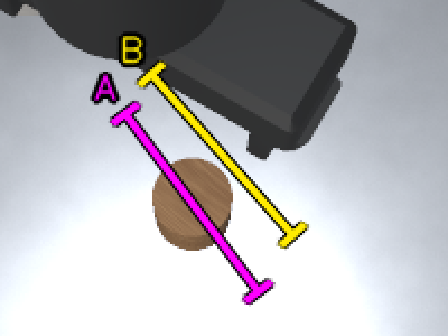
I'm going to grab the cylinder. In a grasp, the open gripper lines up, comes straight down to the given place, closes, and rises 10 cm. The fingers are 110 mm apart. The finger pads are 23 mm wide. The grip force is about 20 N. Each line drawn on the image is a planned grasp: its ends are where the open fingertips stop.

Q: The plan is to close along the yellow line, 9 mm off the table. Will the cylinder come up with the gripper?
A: No.
